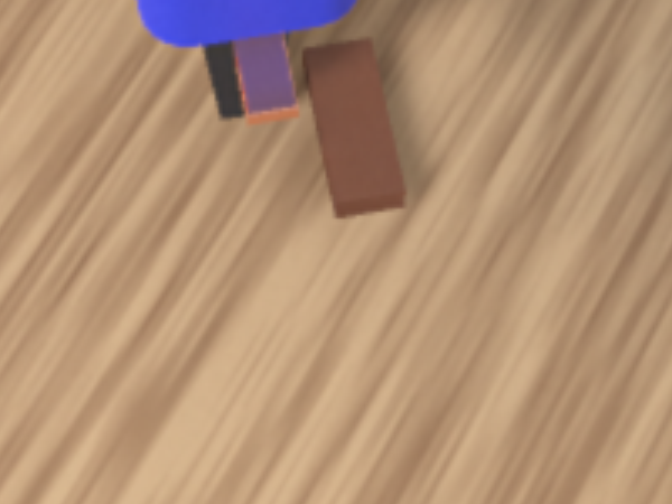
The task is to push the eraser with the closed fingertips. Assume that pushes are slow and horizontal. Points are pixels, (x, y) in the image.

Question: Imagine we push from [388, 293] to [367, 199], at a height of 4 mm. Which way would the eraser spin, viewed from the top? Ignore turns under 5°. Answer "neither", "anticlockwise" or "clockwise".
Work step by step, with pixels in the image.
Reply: In the image, it goes mostly up.
The center of mass is at [353, 127].
The push's line passes through the center of mass.
Pushing up, through the center of mass, slides it with almost no turn.
Answer: neither
